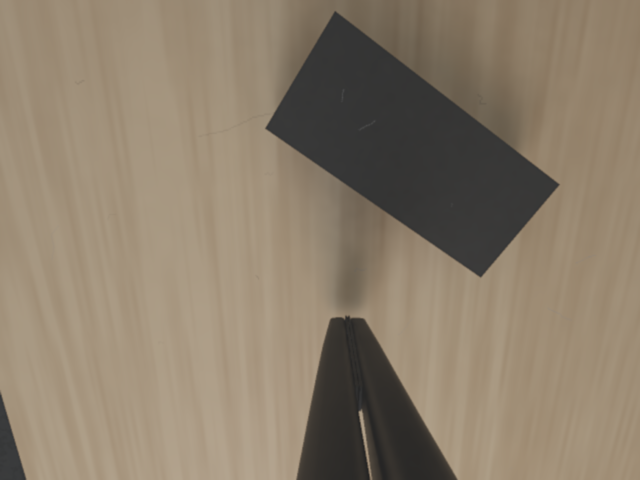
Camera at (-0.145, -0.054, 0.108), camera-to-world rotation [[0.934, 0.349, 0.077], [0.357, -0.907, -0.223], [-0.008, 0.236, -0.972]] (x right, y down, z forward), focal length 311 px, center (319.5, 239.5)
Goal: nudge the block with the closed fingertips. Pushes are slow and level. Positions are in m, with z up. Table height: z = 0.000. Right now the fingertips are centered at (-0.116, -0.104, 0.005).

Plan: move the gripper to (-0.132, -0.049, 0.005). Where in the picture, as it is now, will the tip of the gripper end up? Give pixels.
(368, 164)

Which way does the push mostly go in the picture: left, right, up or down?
up

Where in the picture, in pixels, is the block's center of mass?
(404, 157)

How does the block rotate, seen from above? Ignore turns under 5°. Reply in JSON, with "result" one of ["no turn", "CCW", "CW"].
{"result": "CW"}
